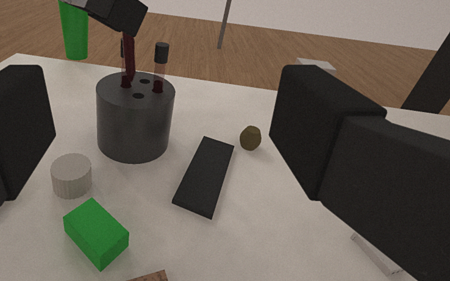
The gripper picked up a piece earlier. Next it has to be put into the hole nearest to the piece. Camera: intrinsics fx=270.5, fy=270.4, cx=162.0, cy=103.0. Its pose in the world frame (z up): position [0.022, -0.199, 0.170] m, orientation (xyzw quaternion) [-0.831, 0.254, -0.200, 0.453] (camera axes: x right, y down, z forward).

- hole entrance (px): [138, 95]
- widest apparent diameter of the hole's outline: 12 px
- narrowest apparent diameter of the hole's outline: 6 px
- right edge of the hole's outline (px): [144, 96]
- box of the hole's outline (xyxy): [132, 92, 144, 98]
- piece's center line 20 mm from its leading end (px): [129, 58]
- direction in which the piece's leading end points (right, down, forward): [0.01, 0.88, 0.47]
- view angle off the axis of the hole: 60 deg
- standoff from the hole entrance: 11 mm
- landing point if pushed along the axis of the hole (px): [130, 93]
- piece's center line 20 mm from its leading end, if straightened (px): [132, 59]
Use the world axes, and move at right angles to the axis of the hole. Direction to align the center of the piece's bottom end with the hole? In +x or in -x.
+x
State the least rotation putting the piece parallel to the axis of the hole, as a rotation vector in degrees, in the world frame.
[6, 3, 0]
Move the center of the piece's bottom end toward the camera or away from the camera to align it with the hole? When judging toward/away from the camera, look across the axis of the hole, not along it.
toward
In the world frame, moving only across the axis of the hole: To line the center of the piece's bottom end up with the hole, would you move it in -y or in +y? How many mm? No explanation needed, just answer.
6 mm -y
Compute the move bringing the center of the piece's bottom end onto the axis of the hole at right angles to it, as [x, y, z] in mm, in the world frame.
[3.8, -6.1, 0.0]
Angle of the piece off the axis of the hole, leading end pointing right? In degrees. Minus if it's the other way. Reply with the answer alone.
6
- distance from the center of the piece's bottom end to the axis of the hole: 7 mm
